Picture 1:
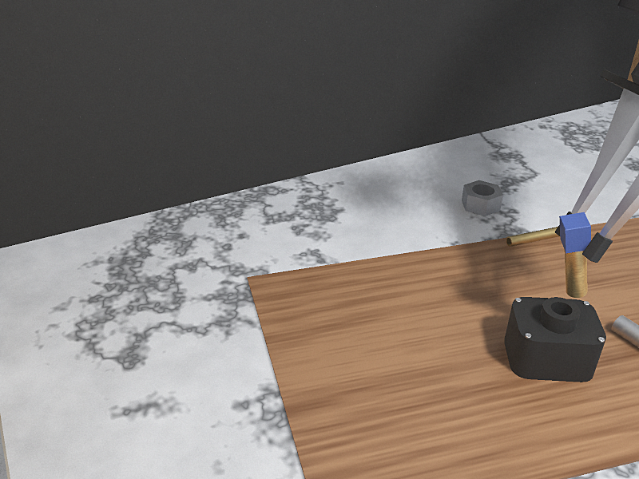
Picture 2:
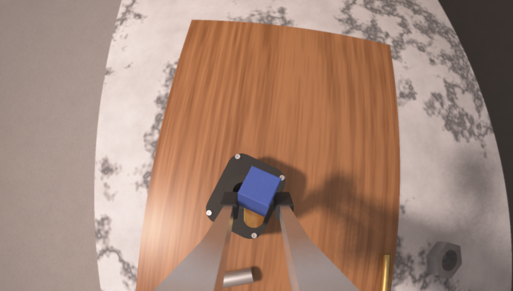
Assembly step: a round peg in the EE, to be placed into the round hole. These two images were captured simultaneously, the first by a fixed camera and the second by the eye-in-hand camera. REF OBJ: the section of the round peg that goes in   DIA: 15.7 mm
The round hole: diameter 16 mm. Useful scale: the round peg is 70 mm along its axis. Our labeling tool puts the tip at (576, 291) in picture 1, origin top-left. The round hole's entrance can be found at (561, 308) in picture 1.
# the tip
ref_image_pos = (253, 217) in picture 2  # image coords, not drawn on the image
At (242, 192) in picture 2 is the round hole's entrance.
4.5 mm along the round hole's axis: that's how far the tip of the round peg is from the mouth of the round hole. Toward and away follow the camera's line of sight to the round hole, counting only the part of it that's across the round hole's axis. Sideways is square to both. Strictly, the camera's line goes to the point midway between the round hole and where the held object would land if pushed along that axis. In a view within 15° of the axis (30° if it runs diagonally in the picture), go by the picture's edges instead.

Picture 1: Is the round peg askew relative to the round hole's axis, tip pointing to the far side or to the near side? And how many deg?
Far side, 9°

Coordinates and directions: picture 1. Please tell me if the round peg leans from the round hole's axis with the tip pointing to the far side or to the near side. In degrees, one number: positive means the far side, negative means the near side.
+9

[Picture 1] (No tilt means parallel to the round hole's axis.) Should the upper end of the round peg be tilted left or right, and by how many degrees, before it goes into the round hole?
Right, 12 degrees

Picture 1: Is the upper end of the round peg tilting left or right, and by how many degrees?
Left, 12 degrees

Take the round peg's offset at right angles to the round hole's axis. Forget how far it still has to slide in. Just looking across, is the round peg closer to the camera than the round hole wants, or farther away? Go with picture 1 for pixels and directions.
farther away

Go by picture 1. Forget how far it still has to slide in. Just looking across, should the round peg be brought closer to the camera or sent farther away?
closer

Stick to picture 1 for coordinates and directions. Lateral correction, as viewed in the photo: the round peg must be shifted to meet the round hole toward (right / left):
Left

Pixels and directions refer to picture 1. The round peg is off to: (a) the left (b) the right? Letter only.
b
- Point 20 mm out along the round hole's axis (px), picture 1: (567, 288)
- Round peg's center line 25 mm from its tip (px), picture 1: (576, 267)
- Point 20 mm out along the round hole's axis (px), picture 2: (241, 189)
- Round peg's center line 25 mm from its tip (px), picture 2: (255, 208)
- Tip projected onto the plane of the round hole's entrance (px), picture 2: (253, 217)
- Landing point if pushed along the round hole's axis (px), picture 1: (575, 295)
